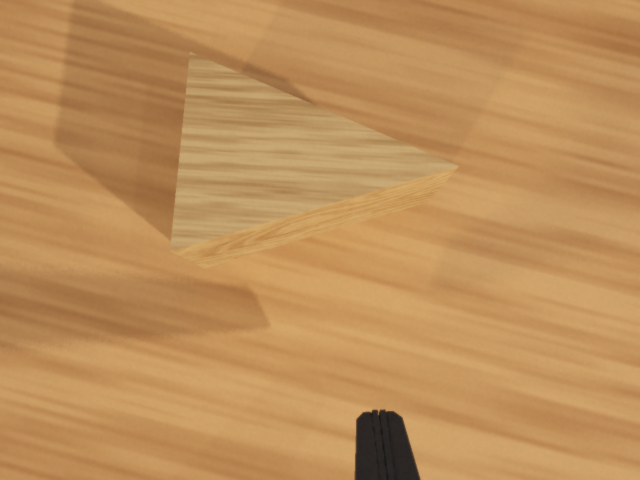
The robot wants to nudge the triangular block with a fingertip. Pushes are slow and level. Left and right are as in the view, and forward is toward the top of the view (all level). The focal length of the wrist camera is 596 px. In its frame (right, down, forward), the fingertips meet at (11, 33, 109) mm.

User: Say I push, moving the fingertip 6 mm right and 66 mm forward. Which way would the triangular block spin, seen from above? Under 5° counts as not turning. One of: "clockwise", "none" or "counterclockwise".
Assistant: counterclockwise

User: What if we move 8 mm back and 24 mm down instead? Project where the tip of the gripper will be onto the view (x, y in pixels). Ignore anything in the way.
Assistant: (368, 442)
